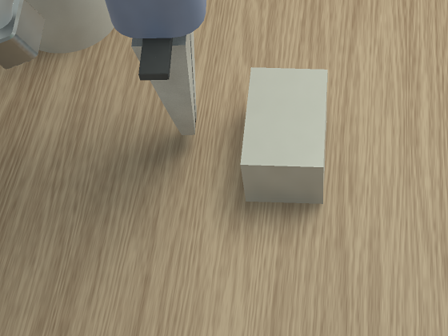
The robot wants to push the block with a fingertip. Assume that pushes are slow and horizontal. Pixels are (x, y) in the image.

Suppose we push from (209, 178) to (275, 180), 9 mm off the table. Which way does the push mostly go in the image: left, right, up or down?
right

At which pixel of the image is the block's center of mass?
(286, 135)

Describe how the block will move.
It slides, and turns counterclockwise by about 25° (seen from above).
